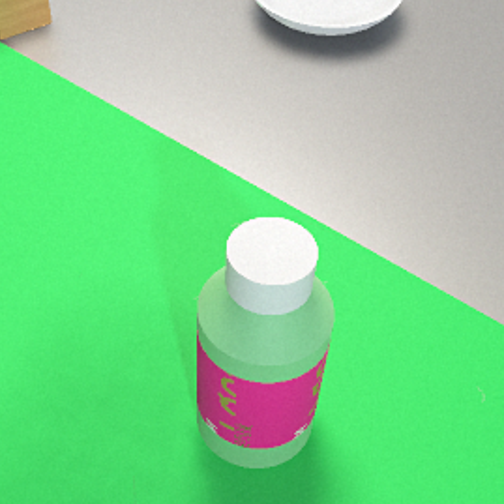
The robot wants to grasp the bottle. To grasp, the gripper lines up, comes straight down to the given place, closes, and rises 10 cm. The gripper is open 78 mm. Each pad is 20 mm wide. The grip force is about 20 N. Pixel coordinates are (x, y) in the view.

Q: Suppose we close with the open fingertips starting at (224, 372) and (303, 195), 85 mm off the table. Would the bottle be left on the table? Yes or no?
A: No
